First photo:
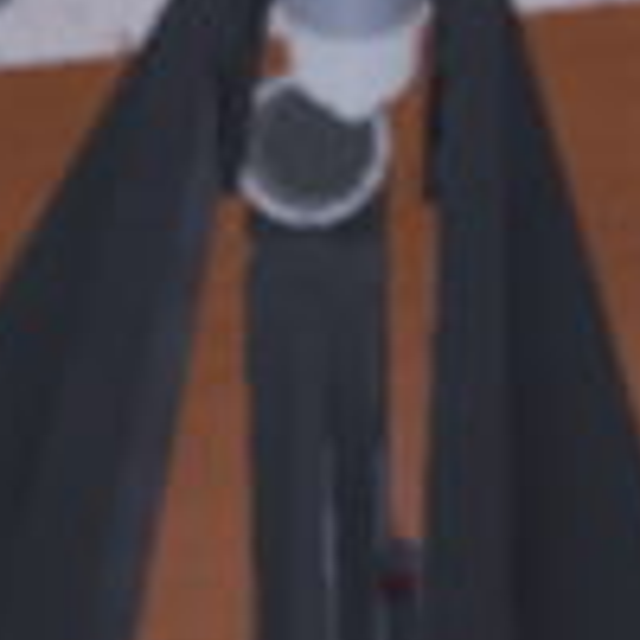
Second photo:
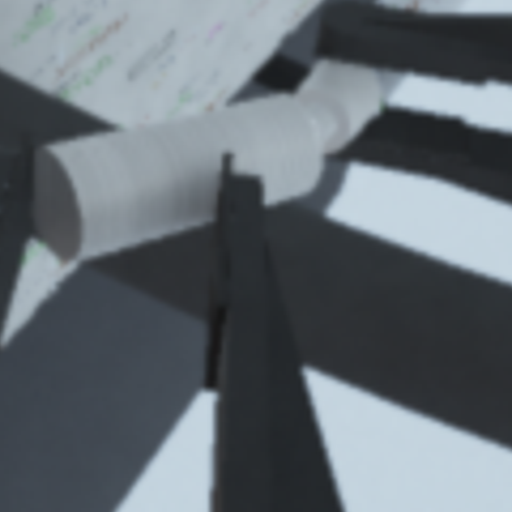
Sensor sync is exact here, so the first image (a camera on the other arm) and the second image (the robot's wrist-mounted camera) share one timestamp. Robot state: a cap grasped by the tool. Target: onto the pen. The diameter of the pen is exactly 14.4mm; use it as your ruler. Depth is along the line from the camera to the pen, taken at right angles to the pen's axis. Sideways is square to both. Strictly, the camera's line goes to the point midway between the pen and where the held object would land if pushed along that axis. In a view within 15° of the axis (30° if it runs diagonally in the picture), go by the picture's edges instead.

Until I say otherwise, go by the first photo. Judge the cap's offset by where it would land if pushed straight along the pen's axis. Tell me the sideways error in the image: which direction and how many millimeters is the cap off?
Left, 5.0 mm

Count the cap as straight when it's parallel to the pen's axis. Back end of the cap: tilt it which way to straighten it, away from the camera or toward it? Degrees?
Toward the camera, 29°
